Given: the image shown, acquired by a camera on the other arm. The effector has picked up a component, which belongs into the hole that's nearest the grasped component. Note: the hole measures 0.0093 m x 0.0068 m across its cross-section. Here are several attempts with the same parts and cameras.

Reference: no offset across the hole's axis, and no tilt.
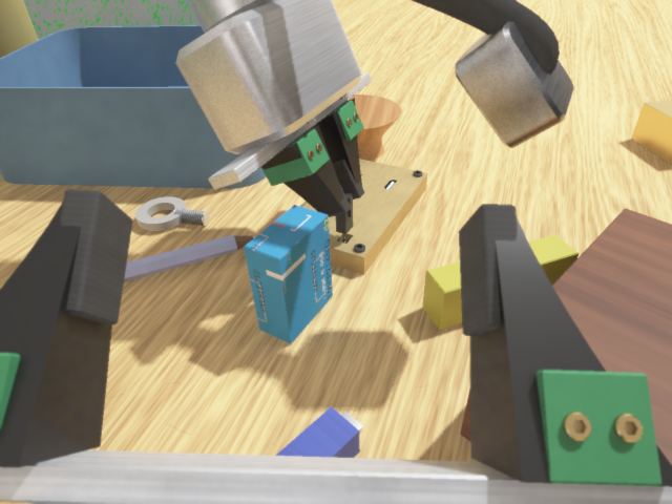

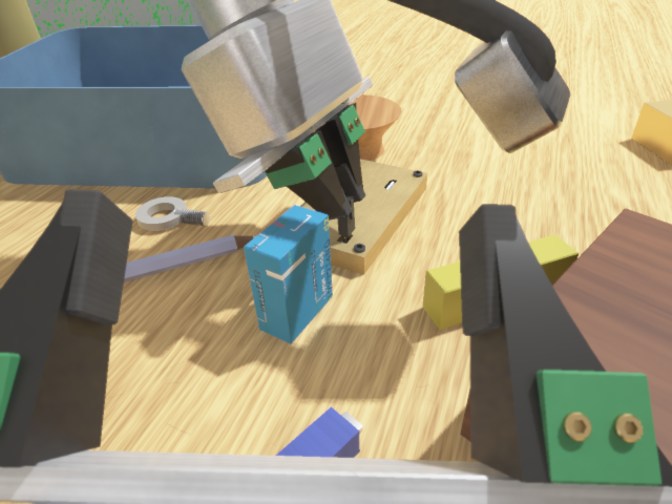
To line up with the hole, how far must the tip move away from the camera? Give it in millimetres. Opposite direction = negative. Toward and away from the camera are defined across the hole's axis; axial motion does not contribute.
-3
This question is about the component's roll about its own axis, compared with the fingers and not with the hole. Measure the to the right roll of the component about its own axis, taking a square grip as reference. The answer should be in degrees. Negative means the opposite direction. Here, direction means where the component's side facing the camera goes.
0
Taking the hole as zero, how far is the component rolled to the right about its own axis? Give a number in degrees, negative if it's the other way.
0
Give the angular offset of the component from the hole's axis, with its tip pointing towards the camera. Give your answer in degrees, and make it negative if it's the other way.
1

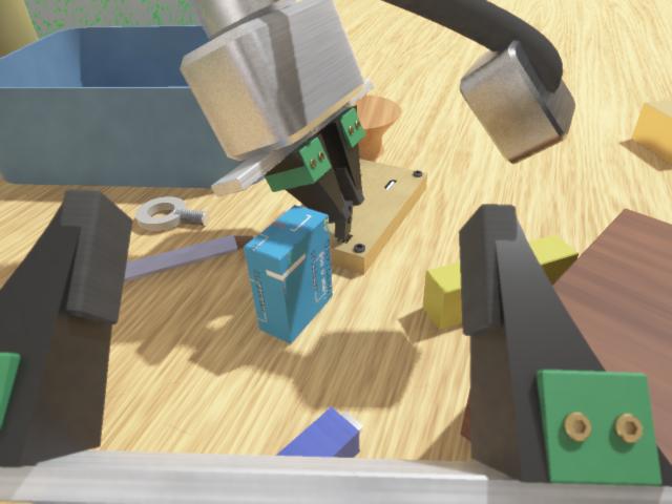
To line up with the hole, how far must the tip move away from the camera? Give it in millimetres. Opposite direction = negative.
0
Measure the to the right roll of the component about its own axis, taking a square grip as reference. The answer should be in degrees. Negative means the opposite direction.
2
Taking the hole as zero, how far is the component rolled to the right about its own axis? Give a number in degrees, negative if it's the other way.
2
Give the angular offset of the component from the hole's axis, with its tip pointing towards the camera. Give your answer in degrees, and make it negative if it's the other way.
-3

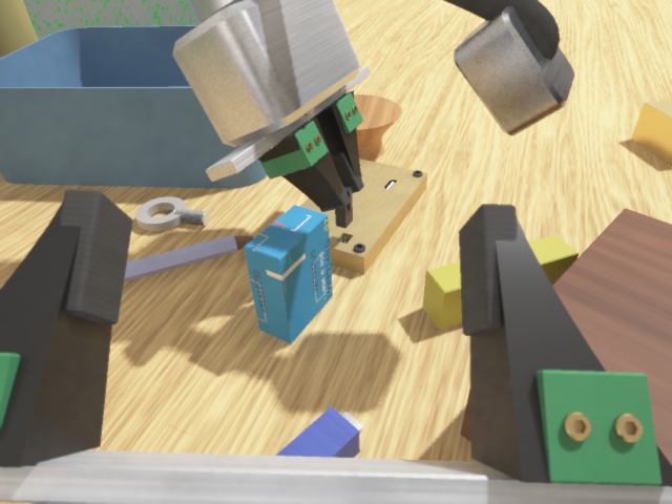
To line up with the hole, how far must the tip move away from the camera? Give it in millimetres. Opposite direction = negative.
0
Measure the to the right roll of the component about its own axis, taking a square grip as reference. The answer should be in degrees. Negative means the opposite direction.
0
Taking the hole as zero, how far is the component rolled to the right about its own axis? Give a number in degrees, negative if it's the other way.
0
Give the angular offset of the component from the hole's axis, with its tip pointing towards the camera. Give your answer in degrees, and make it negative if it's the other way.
0

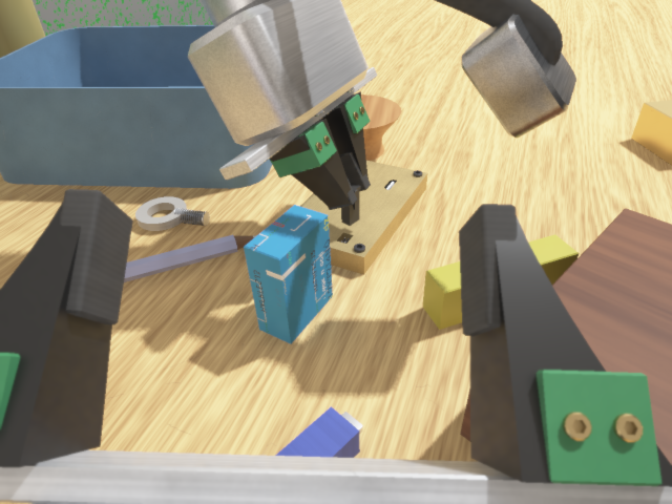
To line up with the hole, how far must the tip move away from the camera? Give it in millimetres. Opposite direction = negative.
-7
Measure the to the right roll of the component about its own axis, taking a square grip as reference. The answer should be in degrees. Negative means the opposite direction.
-15
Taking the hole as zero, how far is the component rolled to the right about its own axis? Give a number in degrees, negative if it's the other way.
-15
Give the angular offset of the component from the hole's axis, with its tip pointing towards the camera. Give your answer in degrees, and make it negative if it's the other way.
0

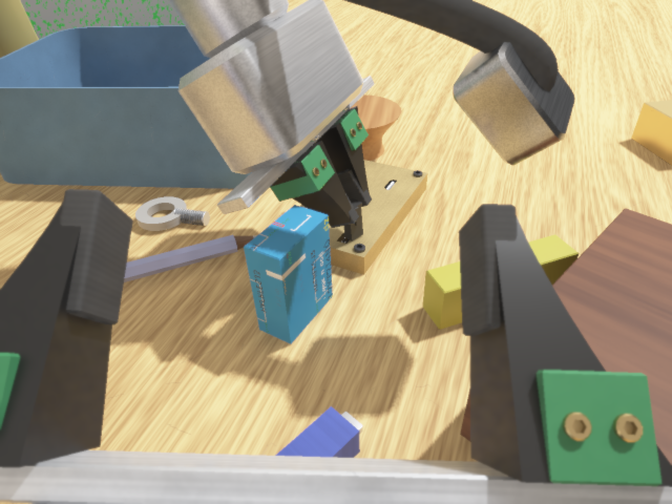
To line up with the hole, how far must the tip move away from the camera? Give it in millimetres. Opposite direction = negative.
-1
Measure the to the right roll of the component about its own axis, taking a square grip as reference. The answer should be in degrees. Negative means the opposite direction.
-22
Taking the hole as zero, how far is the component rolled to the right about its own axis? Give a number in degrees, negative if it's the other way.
-22
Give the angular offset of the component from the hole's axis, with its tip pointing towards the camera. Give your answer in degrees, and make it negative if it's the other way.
-3

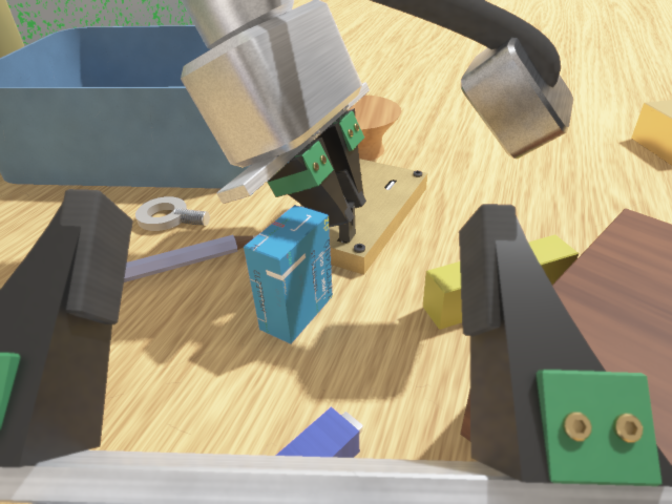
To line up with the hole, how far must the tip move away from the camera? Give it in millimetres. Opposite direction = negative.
0
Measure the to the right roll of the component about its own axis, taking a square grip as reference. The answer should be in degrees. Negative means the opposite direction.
0
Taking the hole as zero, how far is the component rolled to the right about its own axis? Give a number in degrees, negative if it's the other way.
2
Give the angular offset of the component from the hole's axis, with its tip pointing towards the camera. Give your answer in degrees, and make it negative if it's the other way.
-1

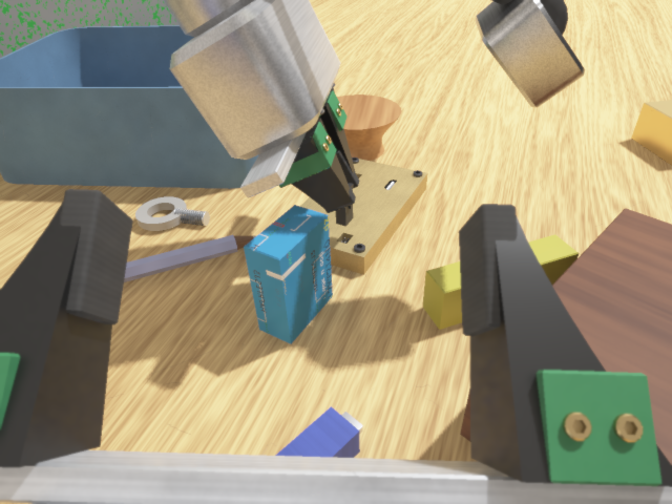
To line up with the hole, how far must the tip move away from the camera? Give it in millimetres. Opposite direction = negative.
0
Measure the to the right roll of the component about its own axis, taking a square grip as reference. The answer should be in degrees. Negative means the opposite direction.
-19
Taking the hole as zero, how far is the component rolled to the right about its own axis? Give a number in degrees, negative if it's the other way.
0
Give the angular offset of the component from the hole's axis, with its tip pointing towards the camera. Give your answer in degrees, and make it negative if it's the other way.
0
